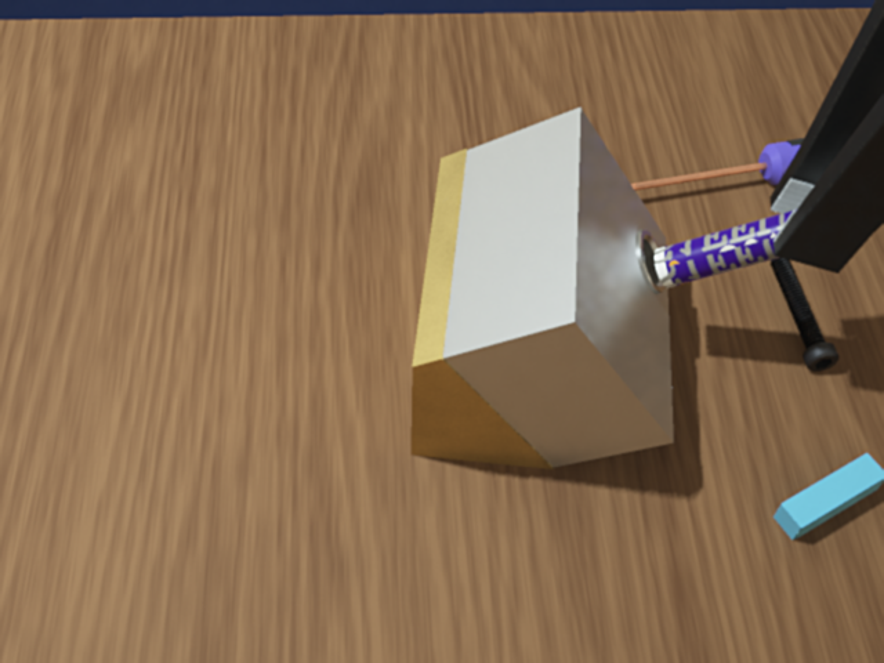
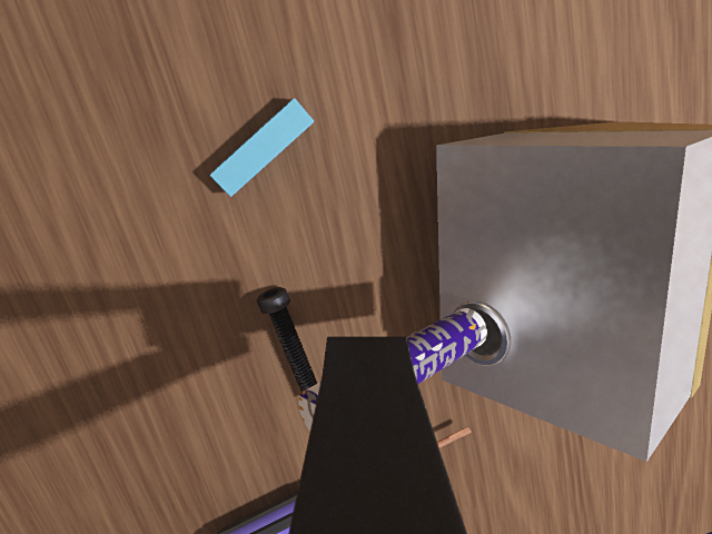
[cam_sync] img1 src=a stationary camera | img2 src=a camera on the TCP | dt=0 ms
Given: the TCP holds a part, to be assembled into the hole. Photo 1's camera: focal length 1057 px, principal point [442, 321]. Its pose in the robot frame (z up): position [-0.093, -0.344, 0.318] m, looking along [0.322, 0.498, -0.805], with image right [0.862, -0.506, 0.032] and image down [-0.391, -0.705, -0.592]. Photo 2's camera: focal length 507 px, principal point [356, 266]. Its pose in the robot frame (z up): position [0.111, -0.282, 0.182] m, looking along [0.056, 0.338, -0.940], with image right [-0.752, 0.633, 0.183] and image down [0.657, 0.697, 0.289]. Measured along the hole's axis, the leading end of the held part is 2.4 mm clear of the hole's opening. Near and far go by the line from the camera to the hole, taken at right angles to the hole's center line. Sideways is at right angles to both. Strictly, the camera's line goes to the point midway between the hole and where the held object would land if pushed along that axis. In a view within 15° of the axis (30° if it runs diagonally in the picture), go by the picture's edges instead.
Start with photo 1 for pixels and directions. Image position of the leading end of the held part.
[662, 268]
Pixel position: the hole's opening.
[653, 260]
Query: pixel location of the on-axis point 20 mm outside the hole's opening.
[707, 244]
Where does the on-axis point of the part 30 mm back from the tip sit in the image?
[744, 245]
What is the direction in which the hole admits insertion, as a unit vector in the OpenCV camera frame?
[-0.84, 0.25, 0.47]
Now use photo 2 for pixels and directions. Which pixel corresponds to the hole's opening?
[477, 334]
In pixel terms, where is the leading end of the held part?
[469, 327]
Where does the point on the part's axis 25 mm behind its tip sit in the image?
[424, 353]
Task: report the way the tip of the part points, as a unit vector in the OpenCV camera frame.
[0.72, -0.25, 0.65]
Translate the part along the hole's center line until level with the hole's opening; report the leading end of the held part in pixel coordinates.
[472, 325]
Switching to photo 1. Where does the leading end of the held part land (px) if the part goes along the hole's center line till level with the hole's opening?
[656, 270]
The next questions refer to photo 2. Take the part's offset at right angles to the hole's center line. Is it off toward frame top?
Yes
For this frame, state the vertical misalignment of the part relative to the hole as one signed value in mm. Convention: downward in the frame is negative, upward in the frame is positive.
+3.6 mm
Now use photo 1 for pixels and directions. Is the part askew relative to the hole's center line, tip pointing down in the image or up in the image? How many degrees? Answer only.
up, 1°
